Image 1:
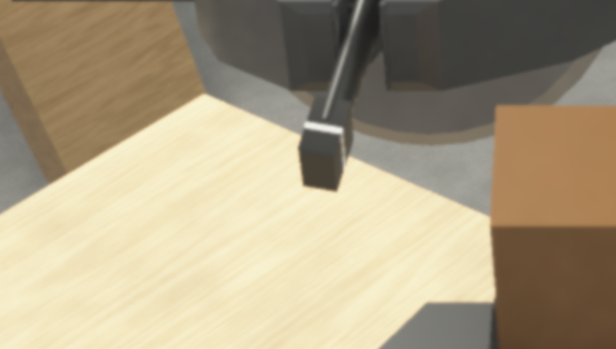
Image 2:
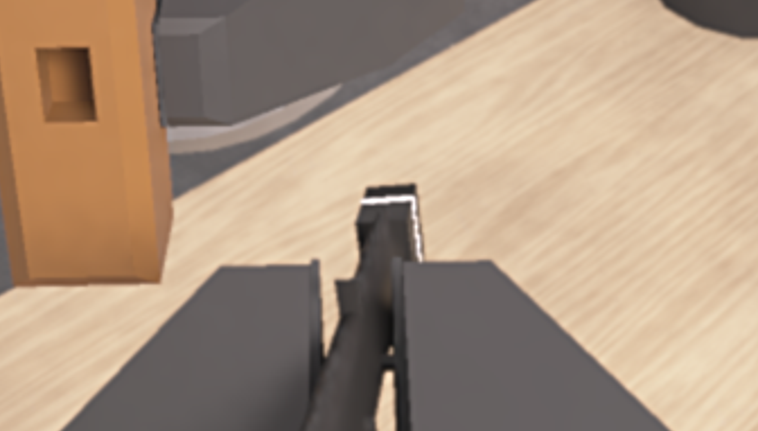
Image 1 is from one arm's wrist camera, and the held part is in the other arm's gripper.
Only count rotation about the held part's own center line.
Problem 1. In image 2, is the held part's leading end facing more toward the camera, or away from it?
away
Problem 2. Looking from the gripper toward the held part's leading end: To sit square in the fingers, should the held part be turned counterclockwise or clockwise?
clockwise
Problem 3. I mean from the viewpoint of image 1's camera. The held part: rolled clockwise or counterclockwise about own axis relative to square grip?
clockwise
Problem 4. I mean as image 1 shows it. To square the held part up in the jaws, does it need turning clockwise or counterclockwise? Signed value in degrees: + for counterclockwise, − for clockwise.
+6
